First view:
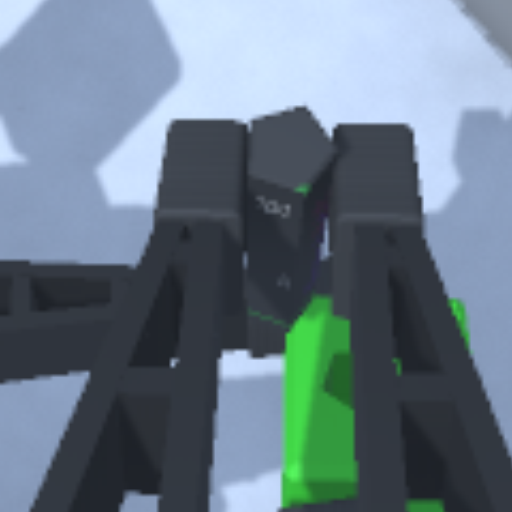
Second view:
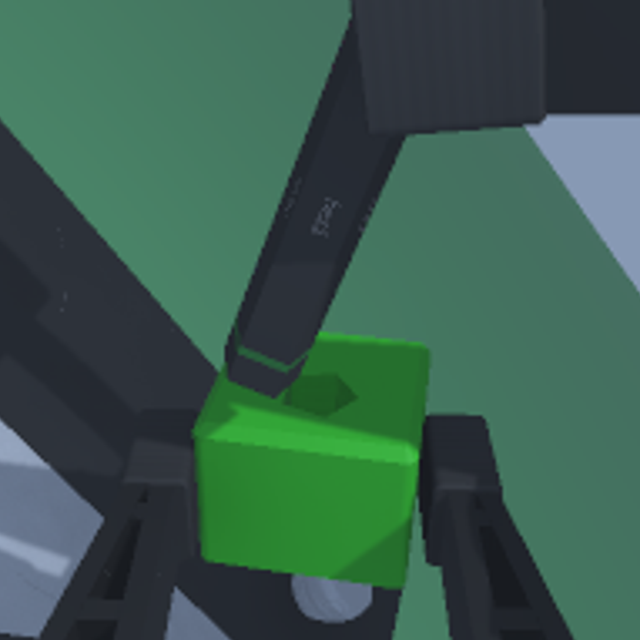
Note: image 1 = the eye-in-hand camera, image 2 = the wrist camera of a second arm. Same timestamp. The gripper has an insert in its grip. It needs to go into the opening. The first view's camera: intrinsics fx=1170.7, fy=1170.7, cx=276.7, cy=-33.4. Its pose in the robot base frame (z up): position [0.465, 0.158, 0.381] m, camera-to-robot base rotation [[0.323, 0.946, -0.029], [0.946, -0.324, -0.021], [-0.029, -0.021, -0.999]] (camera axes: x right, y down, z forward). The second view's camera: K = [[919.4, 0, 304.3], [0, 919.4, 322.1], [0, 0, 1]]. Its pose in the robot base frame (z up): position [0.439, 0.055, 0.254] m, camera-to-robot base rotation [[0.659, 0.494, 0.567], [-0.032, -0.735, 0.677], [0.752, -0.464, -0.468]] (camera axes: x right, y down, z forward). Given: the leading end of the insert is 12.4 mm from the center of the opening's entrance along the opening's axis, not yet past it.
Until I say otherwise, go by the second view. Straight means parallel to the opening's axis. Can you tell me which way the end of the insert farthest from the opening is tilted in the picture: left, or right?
Right
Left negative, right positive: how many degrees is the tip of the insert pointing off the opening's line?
-19°
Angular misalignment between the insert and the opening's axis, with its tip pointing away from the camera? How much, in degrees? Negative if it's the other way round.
2
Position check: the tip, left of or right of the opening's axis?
left
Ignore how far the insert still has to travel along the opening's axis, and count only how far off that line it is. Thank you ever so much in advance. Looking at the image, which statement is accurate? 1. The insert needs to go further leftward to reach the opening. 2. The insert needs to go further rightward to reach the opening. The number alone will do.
2
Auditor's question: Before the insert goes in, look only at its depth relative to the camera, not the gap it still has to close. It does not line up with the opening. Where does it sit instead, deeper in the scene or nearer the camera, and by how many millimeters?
Nearer the camera, 12.2 mm
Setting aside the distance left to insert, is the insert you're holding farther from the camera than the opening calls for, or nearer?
Nearer
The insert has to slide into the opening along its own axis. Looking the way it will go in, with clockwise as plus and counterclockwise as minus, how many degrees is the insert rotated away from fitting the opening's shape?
-18°
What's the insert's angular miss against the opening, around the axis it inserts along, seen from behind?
18 degrees counterclockwise
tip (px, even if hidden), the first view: [277, 299]
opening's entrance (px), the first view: [357, 379]
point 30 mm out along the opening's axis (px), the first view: [367, 270]
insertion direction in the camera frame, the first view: [-0.01, 0.77, 0.63]
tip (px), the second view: [257, 372]
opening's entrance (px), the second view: [318, 393]
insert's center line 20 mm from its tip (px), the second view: [306, 254]
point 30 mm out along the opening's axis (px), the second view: [322, 220]
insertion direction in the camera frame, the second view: [-0.01, 0.85, 0.53]
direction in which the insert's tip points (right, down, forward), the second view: [-0.34, 0.78, 0.52]
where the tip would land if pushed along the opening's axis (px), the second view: [258, 442]
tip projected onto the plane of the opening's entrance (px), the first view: [276, 342]
